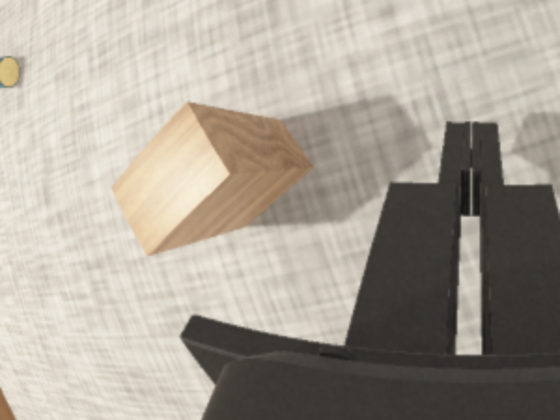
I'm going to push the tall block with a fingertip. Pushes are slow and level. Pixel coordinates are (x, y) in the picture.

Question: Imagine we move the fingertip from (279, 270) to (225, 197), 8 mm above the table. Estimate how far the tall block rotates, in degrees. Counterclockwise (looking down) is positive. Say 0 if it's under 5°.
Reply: -39
